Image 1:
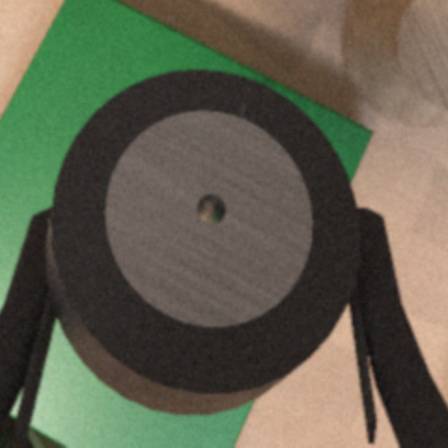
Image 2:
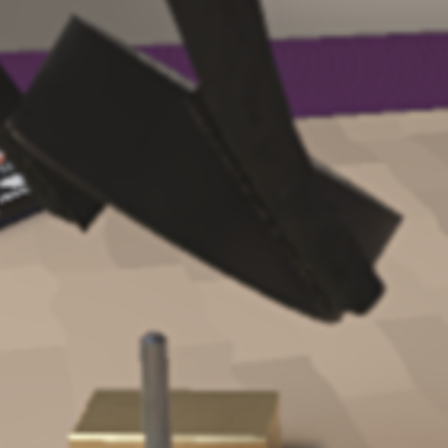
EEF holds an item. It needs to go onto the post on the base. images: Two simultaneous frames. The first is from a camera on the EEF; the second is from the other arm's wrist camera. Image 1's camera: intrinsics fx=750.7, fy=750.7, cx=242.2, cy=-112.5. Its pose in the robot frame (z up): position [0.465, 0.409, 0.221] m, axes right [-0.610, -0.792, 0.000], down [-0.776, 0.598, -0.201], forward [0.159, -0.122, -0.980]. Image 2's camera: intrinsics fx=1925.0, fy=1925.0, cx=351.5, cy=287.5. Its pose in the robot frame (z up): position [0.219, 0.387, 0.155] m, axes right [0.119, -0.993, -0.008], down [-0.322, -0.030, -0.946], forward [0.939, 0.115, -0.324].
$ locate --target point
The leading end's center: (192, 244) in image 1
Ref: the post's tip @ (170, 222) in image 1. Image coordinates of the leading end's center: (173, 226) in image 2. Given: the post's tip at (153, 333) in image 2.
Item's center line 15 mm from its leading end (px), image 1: (210, 211)
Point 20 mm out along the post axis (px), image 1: (159, 251)
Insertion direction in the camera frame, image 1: [0.00, 0.20, 0.98]
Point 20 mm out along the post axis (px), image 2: (146, 182)
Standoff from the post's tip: 15.4 mm
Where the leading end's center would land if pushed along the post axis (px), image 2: (178, 342)
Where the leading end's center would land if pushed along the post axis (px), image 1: (198, 223)
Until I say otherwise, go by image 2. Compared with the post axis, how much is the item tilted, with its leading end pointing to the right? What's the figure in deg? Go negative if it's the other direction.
-33
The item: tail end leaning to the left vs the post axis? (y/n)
No
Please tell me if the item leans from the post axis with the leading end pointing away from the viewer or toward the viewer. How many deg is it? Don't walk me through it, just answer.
Toward, 11 degrees
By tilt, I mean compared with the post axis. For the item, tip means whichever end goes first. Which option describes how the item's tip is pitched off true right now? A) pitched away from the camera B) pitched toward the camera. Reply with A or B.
B
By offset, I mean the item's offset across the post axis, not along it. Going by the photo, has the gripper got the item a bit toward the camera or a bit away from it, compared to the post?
A bit toward the camera, 4.0 mm.
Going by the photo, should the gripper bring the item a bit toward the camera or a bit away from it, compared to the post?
A bit away from the camera, 4.0 mm.
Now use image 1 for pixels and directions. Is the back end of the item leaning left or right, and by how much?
Right, 13°
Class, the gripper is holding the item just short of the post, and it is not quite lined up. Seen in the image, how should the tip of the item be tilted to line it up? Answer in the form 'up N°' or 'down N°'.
up 32°
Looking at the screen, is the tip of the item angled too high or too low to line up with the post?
Too low
